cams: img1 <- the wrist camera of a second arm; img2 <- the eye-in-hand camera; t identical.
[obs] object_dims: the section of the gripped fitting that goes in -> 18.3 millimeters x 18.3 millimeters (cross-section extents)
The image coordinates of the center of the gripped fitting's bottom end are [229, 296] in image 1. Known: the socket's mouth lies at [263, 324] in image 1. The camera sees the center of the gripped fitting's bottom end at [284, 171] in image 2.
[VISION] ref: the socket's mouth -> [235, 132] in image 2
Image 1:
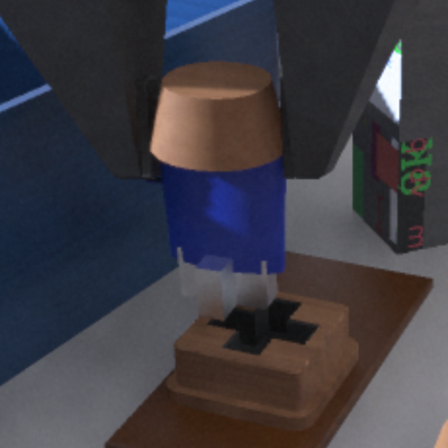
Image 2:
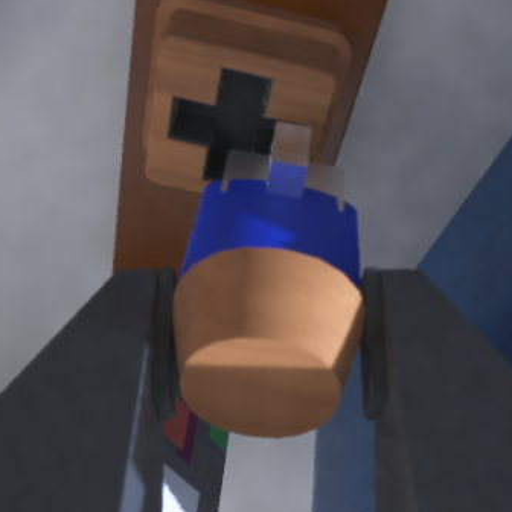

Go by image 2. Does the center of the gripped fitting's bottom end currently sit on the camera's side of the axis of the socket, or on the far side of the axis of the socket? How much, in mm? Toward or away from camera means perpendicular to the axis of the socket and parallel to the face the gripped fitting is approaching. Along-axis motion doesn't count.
far side, 4.0 mm
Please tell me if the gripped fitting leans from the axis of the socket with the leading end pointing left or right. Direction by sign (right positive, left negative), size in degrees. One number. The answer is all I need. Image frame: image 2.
0
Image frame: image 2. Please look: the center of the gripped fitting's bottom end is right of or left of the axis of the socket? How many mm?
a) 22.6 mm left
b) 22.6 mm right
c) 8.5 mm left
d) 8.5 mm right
d
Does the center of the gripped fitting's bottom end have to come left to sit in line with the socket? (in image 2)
yes
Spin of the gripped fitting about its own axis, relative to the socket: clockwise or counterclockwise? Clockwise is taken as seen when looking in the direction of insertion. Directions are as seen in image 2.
counterclockwise
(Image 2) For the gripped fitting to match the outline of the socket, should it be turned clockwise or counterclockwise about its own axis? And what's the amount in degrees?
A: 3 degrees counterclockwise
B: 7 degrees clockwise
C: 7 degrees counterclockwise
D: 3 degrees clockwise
D
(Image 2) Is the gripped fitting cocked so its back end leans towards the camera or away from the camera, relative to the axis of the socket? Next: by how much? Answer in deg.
0 degrees
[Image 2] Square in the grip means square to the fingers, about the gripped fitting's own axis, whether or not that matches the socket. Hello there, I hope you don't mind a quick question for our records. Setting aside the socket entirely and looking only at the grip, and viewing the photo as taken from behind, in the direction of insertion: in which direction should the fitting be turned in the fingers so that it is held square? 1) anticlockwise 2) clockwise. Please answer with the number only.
1
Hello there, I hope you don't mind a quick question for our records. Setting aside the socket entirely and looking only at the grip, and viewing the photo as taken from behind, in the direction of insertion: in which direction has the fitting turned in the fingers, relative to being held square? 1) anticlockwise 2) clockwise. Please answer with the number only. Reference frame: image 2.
2
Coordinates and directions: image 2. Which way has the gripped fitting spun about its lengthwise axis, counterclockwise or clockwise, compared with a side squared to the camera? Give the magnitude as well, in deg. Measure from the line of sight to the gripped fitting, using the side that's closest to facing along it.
clockwise, 4 degrees
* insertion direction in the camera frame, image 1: [-0.01, 0.86, 0.51]
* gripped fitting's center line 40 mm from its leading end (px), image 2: [263, 360]
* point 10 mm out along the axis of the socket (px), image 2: [228, 169]
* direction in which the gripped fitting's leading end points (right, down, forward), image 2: [0.08, -0.73, 0.68]
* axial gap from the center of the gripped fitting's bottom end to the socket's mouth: 2.6 mm
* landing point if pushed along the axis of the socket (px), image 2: [285, 162]
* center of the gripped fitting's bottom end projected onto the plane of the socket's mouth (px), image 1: [230, 308]
